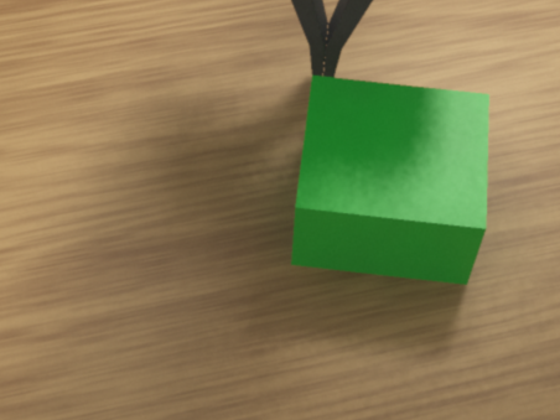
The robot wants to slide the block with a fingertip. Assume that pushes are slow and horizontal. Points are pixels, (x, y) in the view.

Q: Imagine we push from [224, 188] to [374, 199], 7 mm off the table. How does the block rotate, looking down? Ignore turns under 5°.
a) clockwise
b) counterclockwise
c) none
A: c
